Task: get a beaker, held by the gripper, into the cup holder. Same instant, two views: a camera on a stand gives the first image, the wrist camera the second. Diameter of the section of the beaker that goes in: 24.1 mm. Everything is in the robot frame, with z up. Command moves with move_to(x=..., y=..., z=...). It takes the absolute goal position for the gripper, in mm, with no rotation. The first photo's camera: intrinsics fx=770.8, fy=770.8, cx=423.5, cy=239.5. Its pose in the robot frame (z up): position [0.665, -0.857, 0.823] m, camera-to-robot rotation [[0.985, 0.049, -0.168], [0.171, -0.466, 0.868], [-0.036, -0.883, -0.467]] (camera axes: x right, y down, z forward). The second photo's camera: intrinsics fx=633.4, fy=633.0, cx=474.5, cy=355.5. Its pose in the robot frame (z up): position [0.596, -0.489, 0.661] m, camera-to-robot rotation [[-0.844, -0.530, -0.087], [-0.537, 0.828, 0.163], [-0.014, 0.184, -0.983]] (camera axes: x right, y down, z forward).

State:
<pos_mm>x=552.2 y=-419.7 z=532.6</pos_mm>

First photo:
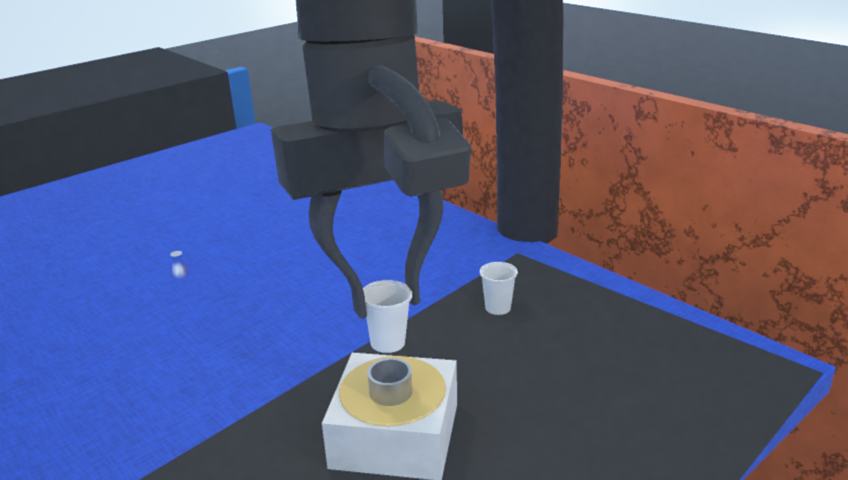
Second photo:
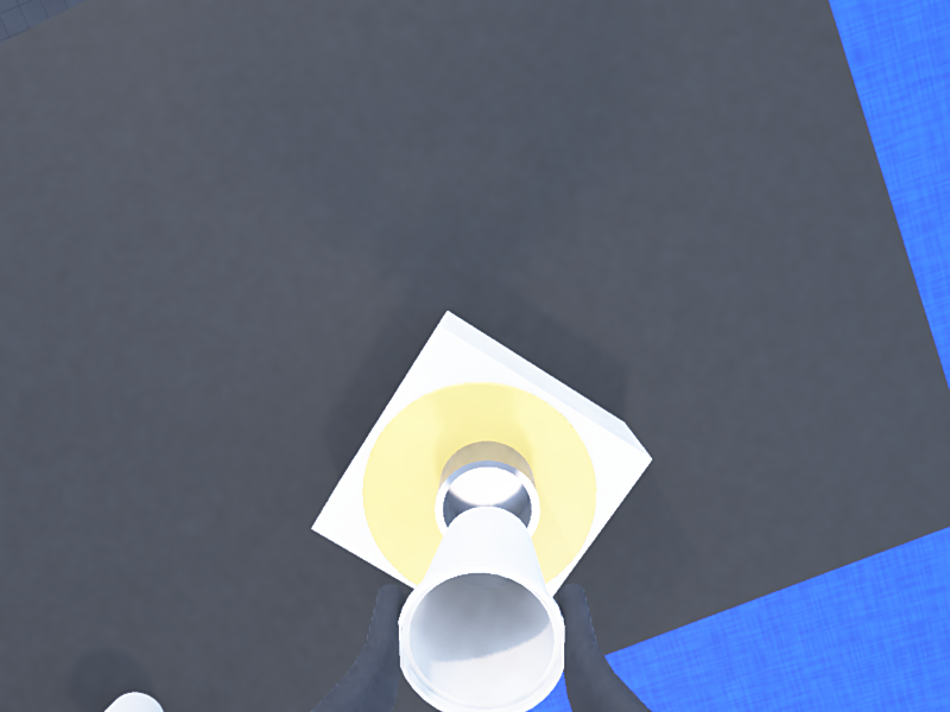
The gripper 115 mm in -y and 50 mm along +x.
move_to(x=602.2, y=-534.7, z=532.6)
